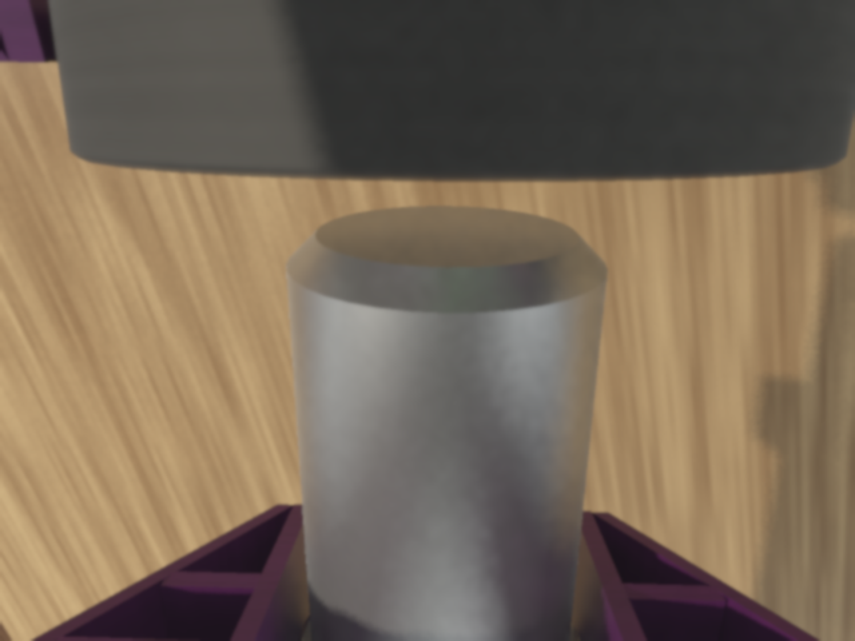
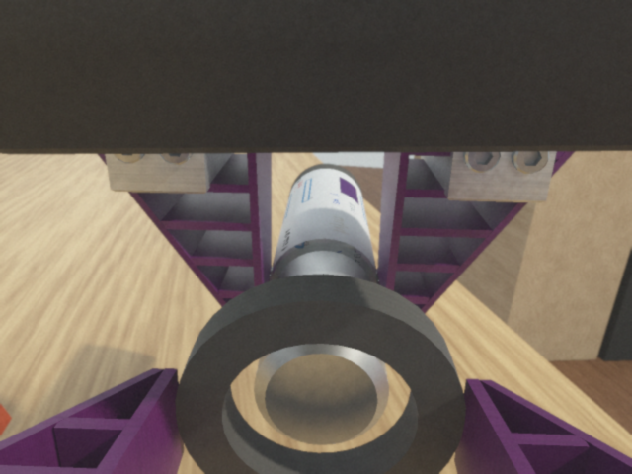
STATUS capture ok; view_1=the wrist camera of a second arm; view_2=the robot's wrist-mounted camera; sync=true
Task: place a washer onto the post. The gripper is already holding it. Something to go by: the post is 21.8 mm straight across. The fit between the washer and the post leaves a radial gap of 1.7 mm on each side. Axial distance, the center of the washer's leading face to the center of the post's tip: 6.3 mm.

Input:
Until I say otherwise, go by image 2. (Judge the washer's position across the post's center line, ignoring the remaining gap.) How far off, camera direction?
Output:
7 mm too close to the camera.

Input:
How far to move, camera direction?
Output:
7 mm away from the camera.

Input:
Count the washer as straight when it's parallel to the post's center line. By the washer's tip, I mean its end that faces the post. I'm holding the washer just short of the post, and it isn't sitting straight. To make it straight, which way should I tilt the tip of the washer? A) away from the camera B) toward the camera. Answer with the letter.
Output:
A

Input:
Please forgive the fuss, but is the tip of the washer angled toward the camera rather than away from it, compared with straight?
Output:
Yes
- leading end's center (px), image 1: [451, 150]
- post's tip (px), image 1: [446, 231]
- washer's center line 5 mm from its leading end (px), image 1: [452, 52]
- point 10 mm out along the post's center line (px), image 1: [449, 75]
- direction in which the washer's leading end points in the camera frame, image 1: [-0.01, 0.96, 0.29]
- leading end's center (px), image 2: [320, 388]
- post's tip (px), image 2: [321, 401]
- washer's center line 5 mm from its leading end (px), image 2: [319, 414]
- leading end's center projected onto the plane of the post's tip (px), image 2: [321, 361]
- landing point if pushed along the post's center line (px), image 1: [449, 260]

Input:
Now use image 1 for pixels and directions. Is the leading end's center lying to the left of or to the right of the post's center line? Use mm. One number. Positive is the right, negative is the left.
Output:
0
